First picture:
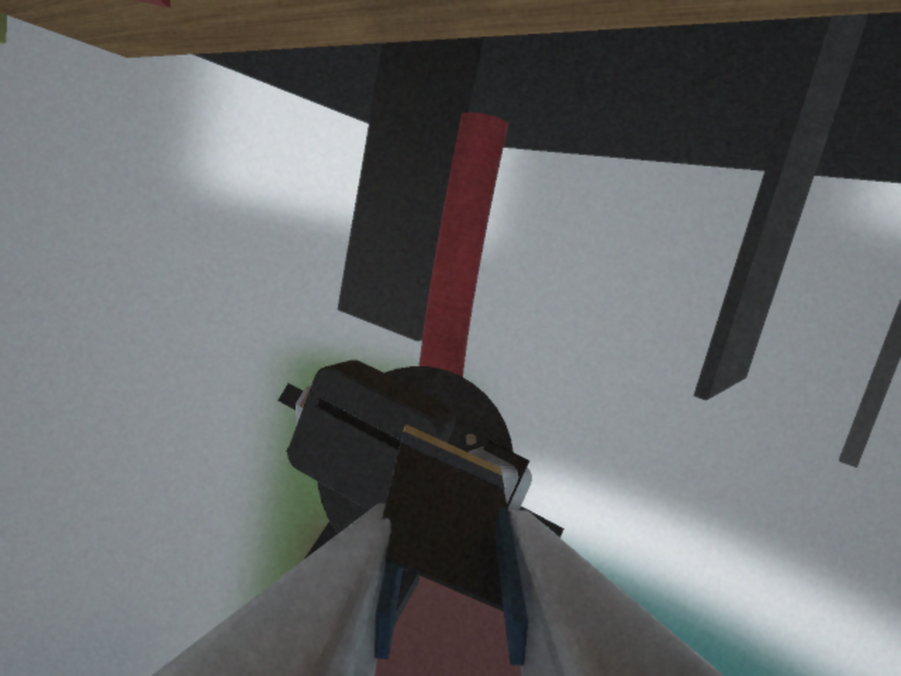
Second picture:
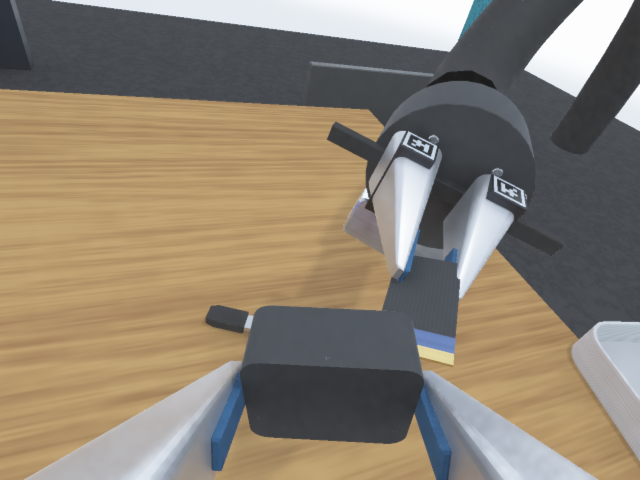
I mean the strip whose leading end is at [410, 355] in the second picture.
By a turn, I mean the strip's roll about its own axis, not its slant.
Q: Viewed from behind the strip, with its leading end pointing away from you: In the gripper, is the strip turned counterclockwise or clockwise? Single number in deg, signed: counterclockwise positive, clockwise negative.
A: -23
